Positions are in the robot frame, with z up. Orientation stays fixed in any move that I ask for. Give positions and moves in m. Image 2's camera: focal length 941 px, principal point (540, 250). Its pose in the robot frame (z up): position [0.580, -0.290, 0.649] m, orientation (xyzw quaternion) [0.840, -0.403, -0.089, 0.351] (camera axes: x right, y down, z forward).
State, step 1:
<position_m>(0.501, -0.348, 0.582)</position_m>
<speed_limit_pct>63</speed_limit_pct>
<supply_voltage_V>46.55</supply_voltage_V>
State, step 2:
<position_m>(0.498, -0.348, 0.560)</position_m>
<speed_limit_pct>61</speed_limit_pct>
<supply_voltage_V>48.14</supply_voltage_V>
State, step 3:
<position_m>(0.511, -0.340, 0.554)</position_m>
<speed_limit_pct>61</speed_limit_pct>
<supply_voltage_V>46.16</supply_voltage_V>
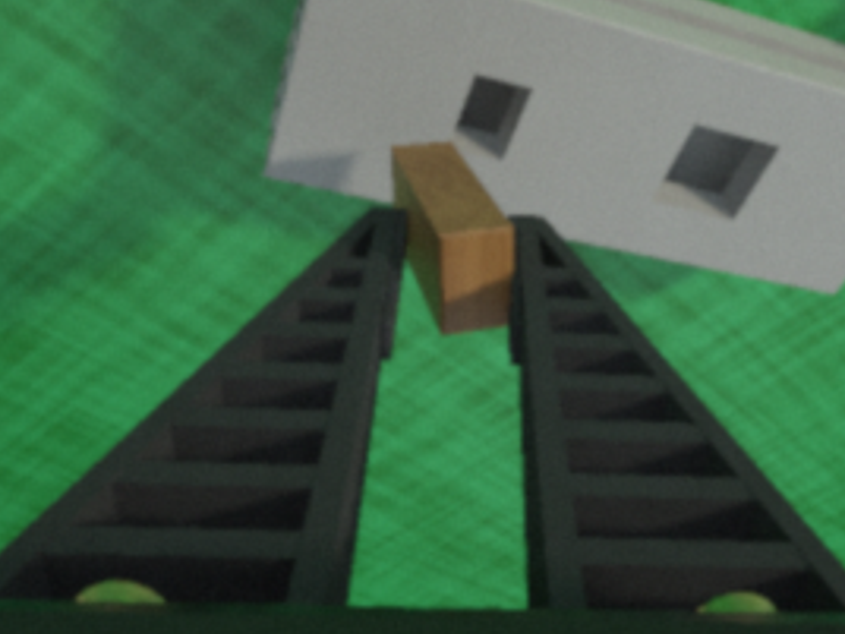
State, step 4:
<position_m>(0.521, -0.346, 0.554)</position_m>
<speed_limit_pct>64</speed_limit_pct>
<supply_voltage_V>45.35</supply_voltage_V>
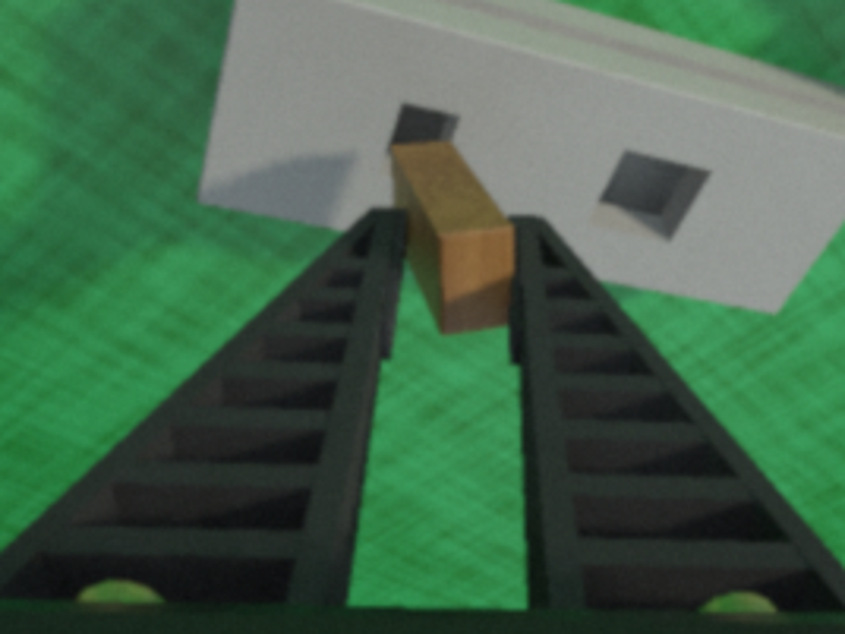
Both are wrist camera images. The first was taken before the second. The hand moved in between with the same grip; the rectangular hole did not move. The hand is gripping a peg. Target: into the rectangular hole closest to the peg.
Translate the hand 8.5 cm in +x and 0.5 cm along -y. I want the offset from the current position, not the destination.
(0.085, -0.005, 0.000)
